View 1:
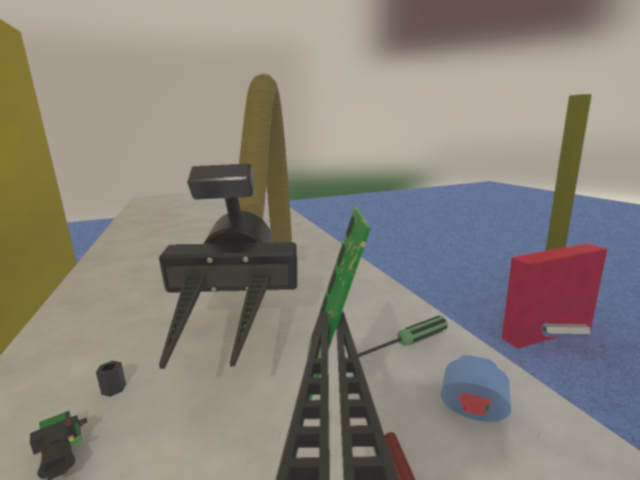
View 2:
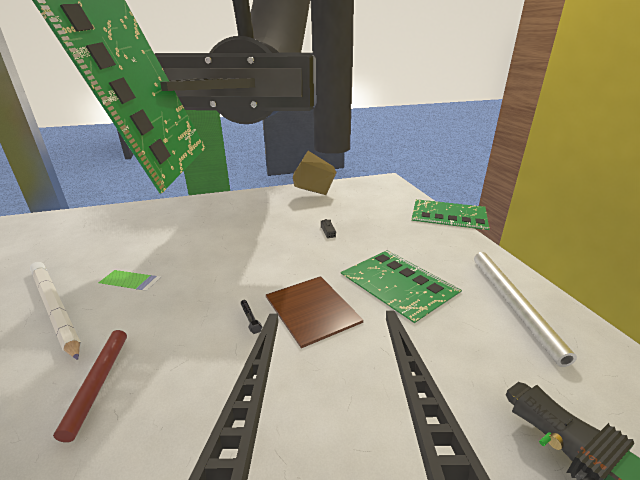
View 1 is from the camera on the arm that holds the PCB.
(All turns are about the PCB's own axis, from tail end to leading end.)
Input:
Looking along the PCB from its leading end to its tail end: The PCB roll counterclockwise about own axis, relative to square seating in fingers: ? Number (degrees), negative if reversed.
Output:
19
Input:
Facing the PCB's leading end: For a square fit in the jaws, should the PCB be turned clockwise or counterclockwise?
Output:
Clockwise
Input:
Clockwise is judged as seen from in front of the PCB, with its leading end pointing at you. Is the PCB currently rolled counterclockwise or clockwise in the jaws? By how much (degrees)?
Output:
Counterclockwise, 19°
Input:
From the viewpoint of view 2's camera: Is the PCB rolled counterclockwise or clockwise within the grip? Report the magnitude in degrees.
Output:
Counterclockwise, 19°
